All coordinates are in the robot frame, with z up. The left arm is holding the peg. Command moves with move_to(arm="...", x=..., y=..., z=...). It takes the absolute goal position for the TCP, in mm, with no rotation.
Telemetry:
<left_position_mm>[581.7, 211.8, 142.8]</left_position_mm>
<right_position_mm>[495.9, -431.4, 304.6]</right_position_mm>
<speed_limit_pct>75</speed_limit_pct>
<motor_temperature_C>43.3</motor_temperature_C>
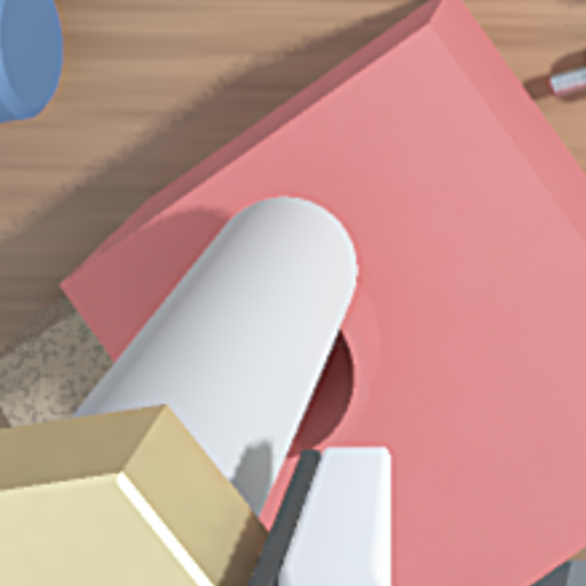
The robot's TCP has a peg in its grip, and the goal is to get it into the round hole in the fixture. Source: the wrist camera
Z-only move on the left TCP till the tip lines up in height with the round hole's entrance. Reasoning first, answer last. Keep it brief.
Now at [581.7, 211.8, 142.8]
Move by [0.0, 0.0, -6.4]
x: 581.7 + 0.0 = 581.7
y: 211.8 + 0.0 = 211.8
z: 142.8 - 6.4 = 136.4
Answer: move_to(arm="left", x=581.7, y=211.8, z=136.4)

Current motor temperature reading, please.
43.3 C

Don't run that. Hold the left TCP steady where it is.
move_to(arm="left", x=581.7, y=211.8, z=142.8)
